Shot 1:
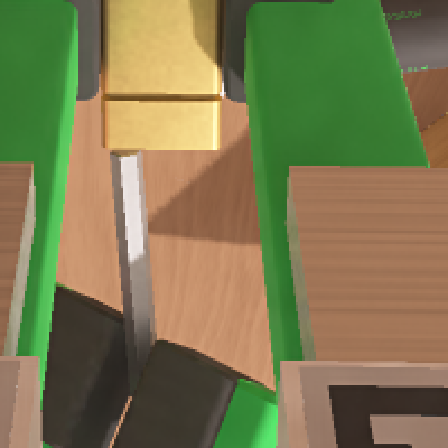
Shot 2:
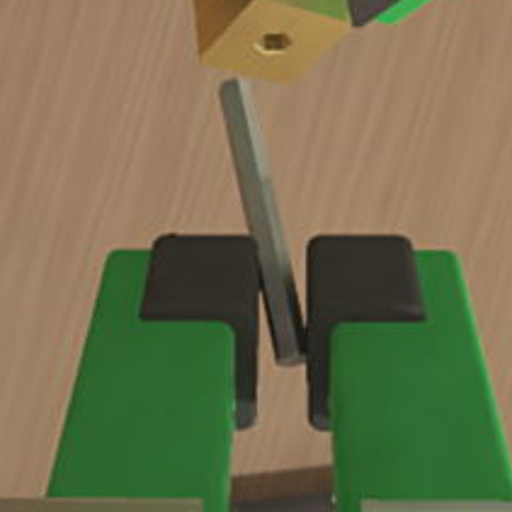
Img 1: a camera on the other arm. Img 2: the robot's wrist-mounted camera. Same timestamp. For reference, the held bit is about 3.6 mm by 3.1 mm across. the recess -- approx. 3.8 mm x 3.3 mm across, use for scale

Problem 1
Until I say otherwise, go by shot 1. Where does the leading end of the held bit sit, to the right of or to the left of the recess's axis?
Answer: left

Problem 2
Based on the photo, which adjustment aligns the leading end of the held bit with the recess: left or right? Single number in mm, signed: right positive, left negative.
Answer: 3.9

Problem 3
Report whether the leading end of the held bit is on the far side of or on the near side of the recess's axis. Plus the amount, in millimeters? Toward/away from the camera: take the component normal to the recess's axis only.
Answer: 3.0 mm to the far side

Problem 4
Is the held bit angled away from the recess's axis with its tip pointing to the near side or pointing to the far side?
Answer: far side

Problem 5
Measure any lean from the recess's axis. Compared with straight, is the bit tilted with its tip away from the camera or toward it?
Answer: It's tilted with its tip away from the camera.

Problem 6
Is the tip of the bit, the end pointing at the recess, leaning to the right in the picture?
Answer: No

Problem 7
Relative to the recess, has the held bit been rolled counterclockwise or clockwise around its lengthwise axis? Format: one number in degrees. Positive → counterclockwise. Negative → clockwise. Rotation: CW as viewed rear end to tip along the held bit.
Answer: 17.4

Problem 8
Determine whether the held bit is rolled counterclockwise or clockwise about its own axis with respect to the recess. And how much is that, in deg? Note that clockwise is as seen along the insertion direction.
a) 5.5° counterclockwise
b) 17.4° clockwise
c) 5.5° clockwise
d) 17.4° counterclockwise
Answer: d
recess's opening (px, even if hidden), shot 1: [161, 122]
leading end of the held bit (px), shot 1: [125, 149]
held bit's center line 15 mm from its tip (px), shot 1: [135, 274]
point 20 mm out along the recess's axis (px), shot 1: [159, 290]
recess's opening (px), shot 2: [274, 43]
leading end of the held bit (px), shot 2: [233, 85]
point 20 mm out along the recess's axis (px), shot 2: [296, 205]
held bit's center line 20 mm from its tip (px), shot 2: [270, 251]
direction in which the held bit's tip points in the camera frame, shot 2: [-0.18, -0.83, 0.52]
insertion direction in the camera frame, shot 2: [-0.10, -0.84, 0.54]
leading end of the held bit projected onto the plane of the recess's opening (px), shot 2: [229, 50]
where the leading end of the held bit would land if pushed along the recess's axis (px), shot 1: [125, 110]

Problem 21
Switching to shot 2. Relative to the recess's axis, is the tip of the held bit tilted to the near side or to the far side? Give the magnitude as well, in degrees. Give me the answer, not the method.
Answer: 1.0° to the near side
